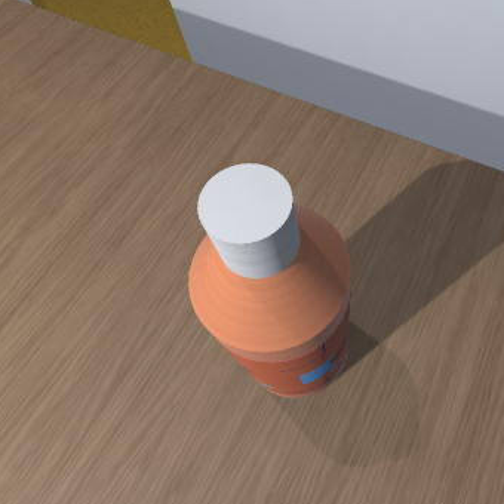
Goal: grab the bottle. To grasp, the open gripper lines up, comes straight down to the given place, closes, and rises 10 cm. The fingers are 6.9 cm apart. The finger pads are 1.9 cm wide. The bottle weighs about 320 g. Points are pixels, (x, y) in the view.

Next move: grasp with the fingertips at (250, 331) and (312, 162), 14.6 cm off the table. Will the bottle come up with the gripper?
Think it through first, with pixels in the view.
Way in: clear.
The fingers overlap it by 2.8 cm from their tips.
Width at the pads: 2.8 cm
Once gripped, the pads press on it about 20° from head-on.
Weight: about 320 g
Center of mass: (285, 310), 0.7 cm horizontally from the middle of where it's gripped
The pads can hold that.
Answer: Yes
